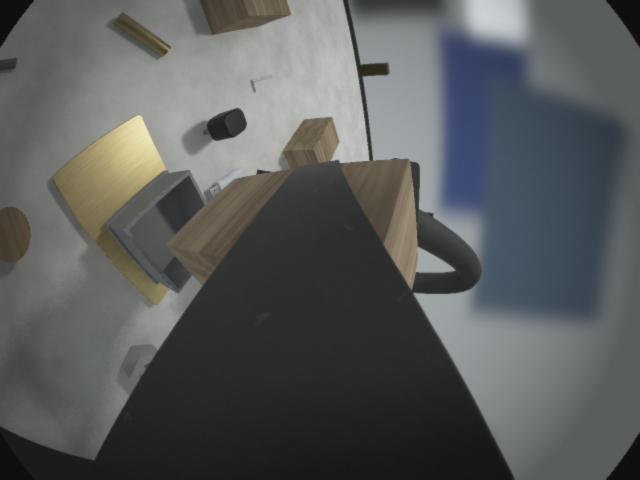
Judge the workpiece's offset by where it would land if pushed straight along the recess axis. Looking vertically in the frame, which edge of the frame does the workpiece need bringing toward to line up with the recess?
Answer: The top edge

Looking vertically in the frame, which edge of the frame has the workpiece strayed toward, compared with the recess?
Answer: The bottom edge

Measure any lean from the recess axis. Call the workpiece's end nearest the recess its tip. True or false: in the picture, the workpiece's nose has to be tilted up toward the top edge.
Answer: True

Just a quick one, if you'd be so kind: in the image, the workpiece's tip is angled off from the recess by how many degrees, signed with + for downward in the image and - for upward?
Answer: +3°

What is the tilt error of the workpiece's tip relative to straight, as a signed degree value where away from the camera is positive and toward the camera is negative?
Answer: +7°

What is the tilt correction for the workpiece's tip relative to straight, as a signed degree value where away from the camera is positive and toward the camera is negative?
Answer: -7°

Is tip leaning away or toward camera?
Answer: away
